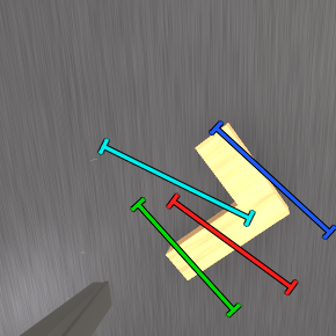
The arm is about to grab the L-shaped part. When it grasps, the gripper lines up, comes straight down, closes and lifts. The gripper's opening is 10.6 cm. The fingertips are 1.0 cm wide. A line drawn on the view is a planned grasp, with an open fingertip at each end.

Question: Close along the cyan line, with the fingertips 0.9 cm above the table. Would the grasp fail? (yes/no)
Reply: yes
